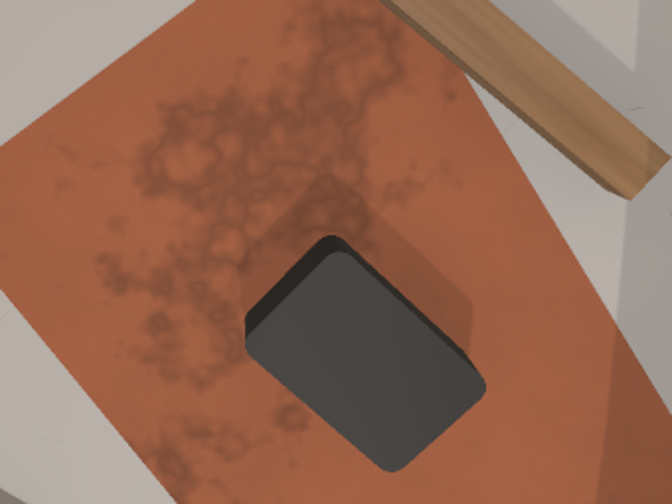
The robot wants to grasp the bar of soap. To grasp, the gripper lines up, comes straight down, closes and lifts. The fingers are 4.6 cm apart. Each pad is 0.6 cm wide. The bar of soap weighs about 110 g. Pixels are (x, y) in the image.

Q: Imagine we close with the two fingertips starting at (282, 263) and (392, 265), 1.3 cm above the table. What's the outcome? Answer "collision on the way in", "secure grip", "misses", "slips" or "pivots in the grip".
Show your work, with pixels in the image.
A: Way in: clear.
The fingers overlap it by 1.4 cm from their tips.
They meet a corner or a slope.
That's too steep for friction to hold.
Answer: slips
